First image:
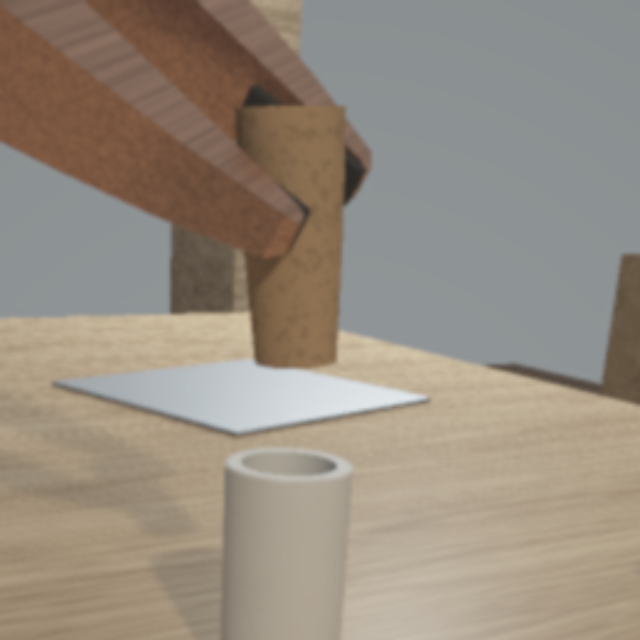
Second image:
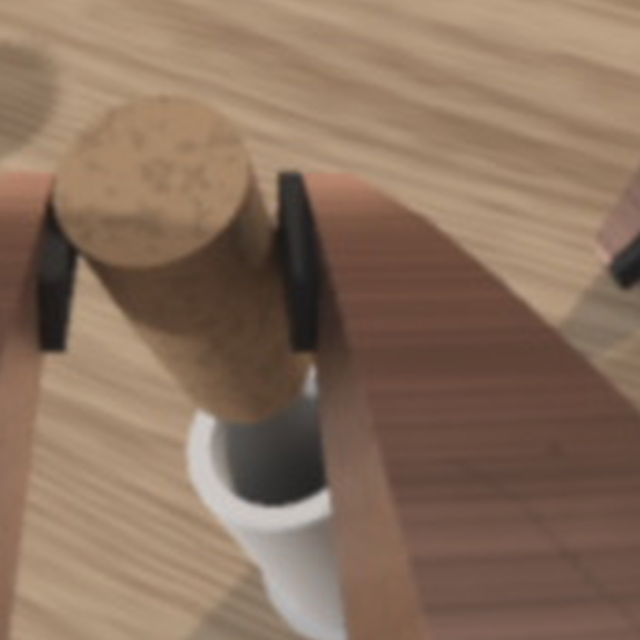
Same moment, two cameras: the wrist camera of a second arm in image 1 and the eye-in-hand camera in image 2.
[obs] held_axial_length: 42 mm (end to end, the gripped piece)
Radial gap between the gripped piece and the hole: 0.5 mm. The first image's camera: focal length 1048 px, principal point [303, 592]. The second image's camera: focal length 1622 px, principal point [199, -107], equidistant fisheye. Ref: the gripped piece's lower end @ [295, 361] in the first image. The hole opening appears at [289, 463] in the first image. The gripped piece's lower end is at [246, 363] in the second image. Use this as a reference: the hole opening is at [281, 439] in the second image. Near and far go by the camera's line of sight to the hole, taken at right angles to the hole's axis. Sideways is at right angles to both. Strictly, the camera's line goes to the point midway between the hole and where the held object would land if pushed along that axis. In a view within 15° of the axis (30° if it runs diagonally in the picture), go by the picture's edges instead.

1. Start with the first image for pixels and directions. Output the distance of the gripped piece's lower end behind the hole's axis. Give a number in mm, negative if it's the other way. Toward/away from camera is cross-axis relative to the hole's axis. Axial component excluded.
-1
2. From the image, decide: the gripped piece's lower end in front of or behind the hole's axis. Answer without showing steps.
in front
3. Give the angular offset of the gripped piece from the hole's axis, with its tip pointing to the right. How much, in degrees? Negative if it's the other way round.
4
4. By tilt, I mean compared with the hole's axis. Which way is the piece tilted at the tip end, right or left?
Right
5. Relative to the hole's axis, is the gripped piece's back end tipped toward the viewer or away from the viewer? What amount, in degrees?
toward, 2°
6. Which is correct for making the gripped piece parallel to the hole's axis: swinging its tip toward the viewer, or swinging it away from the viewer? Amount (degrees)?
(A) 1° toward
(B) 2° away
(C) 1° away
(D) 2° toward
D
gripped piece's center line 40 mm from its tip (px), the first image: [290, 118]
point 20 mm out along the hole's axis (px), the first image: [294, 356]
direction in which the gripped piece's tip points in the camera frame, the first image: [0.02, 0.92, 0.40]
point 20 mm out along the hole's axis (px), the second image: [235, 368]
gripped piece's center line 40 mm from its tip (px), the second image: [154, 187]
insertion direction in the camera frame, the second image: [0.30, 0.67, 0.68]
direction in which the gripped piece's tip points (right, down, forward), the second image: [0.23, 0.64, 0.73]
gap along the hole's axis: 19 mm
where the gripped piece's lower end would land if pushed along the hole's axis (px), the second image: [290, 431]
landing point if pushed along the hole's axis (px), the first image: [290, 465]
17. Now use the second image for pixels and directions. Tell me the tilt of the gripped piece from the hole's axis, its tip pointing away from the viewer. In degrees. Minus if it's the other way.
4
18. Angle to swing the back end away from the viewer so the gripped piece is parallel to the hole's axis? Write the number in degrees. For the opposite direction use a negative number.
4
